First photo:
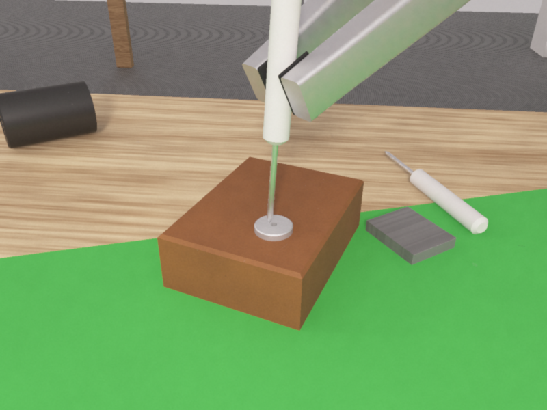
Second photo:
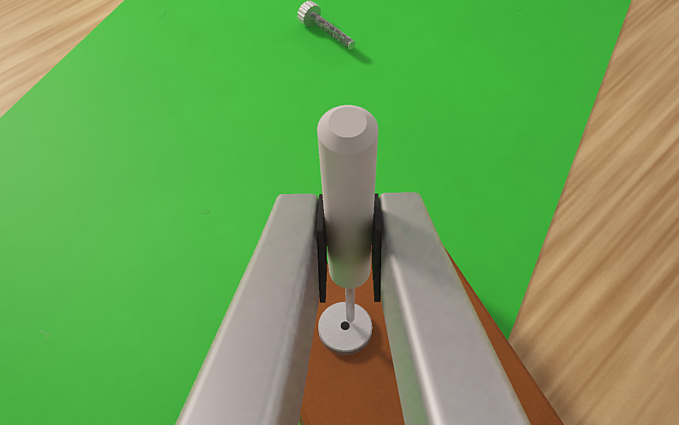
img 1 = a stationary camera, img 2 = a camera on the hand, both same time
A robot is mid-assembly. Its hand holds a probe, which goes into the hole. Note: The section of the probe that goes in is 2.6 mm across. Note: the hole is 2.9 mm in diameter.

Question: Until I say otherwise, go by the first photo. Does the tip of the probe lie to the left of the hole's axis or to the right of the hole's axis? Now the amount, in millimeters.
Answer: Left, 2 mm
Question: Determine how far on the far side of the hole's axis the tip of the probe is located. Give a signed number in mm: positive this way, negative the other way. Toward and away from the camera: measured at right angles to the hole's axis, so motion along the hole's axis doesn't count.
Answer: 1
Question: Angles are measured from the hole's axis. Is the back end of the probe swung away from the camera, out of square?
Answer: Yes
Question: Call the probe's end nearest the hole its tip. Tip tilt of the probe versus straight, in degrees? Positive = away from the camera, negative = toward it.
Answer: -3°
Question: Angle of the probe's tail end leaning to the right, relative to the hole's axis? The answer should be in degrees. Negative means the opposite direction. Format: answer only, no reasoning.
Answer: 3
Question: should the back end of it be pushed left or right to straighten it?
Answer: left
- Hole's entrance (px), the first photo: [273, 224]
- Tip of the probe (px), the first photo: [269, 223]
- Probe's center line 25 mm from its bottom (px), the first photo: [273, 171]
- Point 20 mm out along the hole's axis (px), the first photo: [274, 184]
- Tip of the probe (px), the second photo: [350, 322]
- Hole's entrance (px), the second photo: [345, 325]
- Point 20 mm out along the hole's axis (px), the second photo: [344, 296]
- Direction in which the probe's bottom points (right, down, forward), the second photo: [0.02, 0.49, 0.87]
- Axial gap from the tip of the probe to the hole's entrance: 0 mm
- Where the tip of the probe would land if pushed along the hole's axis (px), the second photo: [350, 322]
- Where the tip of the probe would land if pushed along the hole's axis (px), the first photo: [269, 223]
